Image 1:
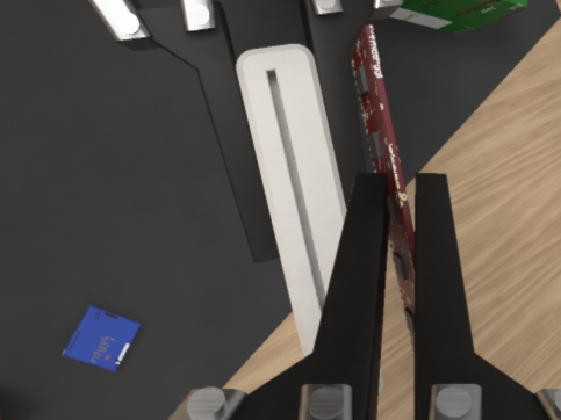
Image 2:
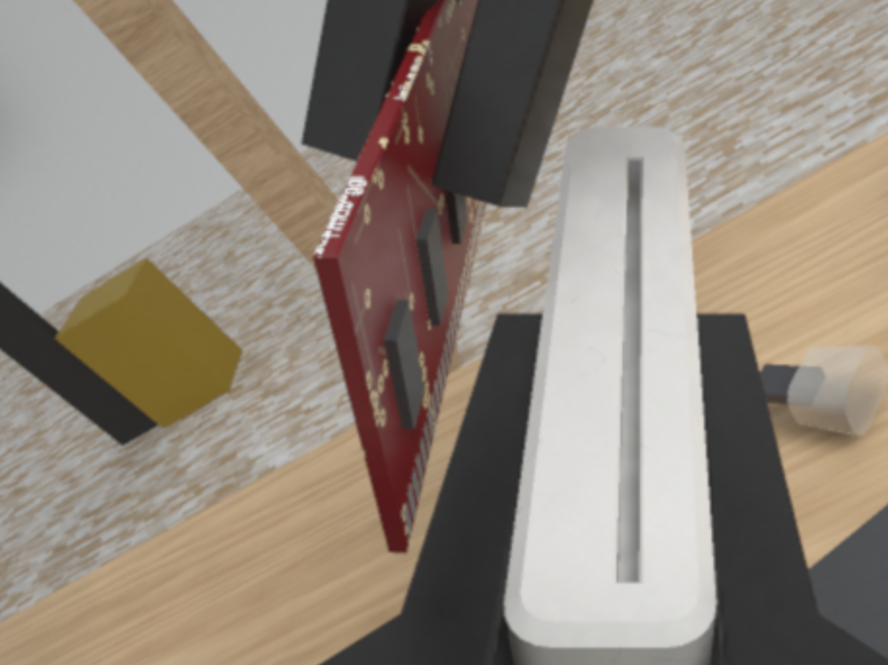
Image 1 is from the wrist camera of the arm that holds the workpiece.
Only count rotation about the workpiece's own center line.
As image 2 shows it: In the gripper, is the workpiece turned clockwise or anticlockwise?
anticlockwise
